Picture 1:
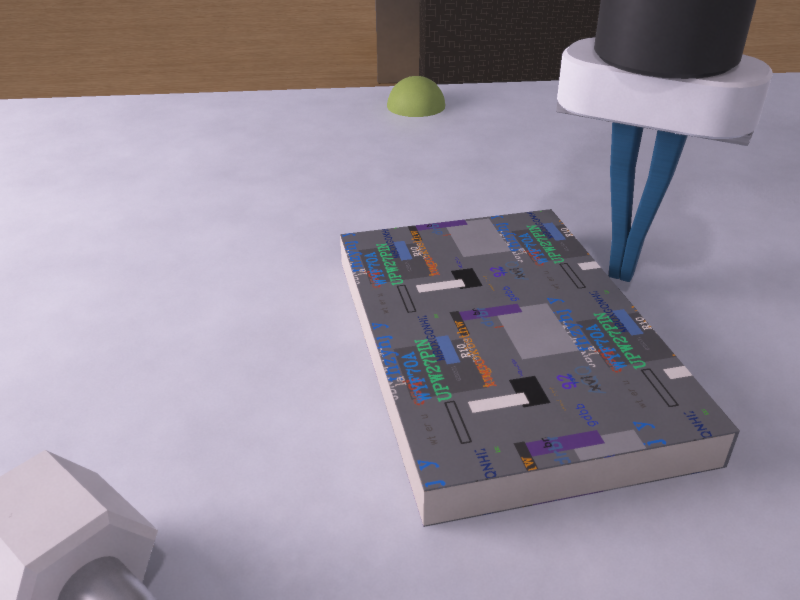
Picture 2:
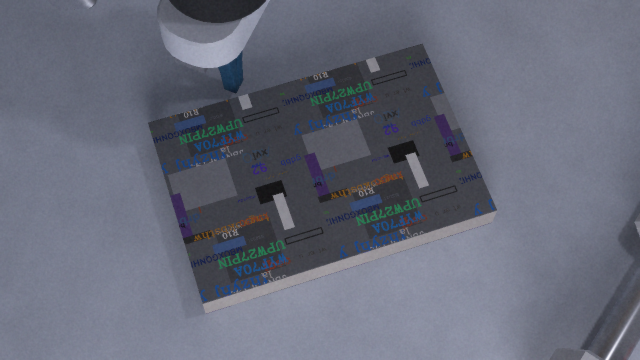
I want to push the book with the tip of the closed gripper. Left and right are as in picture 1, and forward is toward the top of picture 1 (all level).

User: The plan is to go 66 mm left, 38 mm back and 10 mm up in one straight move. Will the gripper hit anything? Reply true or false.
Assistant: true
